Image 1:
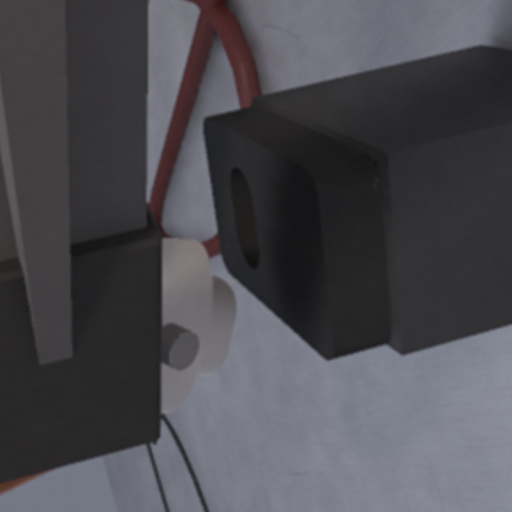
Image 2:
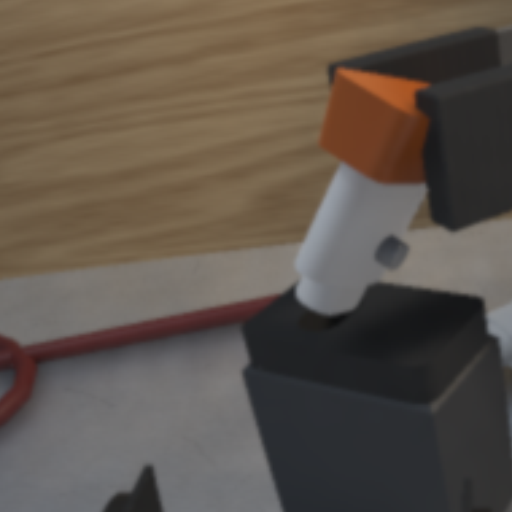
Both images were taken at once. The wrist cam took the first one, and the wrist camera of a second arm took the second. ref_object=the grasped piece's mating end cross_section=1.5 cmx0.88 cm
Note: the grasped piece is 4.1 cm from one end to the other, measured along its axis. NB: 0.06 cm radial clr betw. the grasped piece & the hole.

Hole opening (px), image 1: (244, 218)
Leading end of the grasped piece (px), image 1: (211, 325)
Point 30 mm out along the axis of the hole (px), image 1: (55, 266)
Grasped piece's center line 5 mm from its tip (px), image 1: (188, 327)
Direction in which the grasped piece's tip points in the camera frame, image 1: [0.74, -0.04, 0.68]
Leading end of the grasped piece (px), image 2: (326, 299)
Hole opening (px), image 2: (330, 310)
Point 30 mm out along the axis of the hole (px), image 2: (302, 173)
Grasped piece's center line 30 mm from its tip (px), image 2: (396, 156)
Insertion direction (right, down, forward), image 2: [0.11, 0.88, 0.46]
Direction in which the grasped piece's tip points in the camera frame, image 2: [-0.46, 0.84, 0.29]
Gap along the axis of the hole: 10.3 mm
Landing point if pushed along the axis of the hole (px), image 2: (336, 347)
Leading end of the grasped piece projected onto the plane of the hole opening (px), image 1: (276, 308)

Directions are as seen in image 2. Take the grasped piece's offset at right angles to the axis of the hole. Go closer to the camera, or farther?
Farther.

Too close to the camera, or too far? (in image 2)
Too close.

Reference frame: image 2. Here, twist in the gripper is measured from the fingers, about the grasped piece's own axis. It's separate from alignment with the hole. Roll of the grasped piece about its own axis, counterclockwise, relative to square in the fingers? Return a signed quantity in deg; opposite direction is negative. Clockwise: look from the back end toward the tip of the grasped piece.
31
